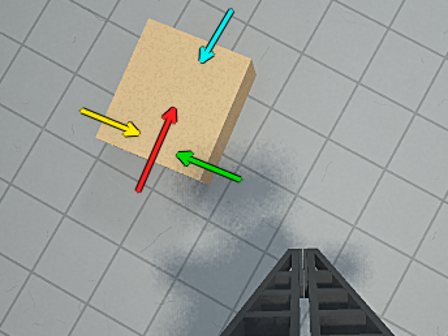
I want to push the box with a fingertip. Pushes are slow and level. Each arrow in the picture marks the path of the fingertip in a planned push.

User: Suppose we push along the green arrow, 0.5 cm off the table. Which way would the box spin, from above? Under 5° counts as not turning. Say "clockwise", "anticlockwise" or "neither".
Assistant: clockwise
